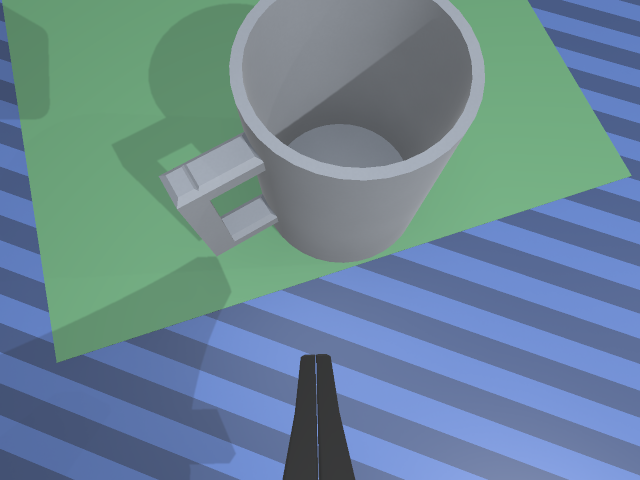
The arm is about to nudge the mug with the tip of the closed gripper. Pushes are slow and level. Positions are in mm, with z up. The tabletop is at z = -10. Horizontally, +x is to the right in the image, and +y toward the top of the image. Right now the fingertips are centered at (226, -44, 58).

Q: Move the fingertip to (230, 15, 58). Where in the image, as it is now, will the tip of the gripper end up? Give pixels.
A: (331, 163)

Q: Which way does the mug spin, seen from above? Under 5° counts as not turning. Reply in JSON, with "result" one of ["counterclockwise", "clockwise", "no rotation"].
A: {"result": "no rotation"}
